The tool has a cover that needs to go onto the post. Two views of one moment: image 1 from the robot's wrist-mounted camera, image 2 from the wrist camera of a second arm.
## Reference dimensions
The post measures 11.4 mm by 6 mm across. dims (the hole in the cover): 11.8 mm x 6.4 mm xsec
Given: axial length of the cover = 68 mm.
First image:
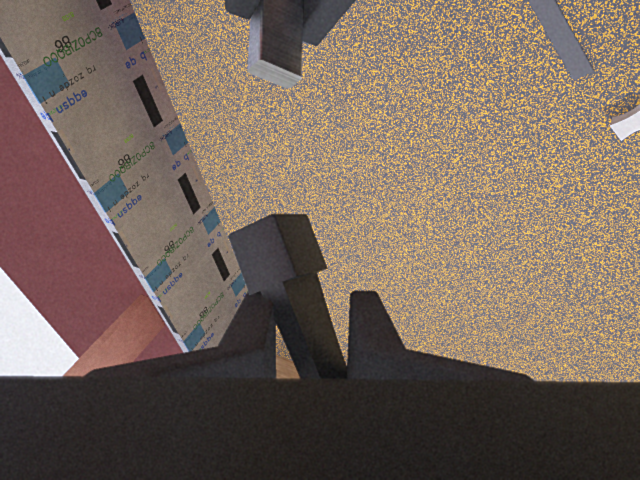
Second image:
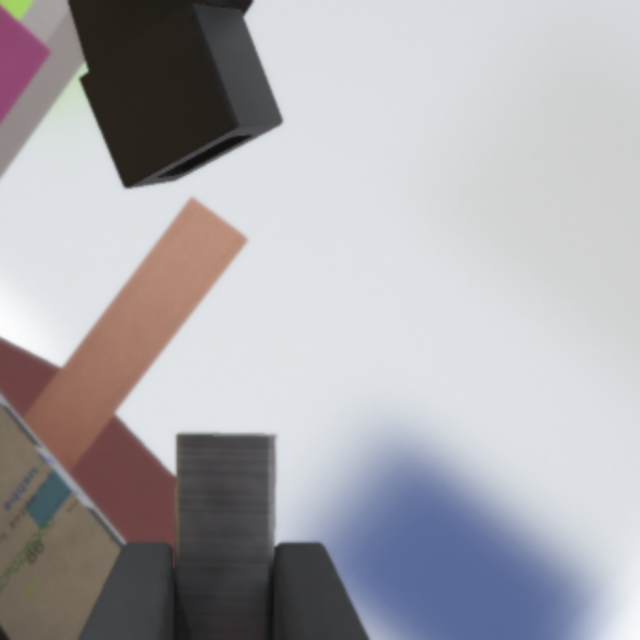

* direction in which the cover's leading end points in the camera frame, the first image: [-0.36, -0.93, 0.08]
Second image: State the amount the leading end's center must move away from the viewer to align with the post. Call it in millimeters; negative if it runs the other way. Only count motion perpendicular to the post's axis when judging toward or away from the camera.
-7
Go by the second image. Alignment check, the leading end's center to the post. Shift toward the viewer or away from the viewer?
toward
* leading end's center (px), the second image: (204, 156)
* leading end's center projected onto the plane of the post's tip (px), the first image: (274, 93)
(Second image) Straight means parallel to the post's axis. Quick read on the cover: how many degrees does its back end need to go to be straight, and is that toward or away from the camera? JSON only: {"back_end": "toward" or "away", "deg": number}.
{"back_end": "away", "deg": 4}
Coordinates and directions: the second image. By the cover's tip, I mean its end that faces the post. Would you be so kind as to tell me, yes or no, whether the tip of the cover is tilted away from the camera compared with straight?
Yes
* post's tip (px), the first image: (274, 74)
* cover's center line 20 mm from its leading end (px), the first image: (300, 308)
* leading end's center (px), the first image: (269, 223)
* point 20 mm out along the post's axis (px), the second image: (230, 258)
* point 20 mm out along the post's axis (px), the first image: (271, 156)
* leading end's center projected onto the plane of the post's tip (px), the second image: (200, 430)
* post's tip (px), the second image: (227, 433)
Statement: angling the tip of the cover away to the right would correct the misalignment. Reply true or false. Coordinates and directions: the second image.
false
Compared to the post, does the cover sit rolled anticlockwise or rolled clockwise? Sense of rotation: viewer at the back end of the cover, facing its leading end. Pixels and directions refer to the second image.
clockwise
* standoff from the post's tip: 33 mm
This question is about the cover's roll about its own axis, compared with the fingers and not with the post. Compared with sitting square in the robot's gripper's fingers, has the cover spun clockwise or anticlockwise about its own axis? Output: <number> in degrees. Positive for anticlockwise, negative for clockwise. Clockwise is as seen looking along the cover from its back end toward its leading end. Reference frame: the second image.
25
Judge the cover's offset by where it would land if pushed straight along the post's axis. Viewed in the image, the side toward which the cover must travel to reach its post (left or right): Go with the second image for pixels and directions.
Right
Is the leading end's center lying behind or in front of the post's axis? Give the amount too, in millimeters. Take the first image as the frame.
8 mm behind
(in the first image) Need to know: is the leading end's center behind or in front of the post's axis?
behind
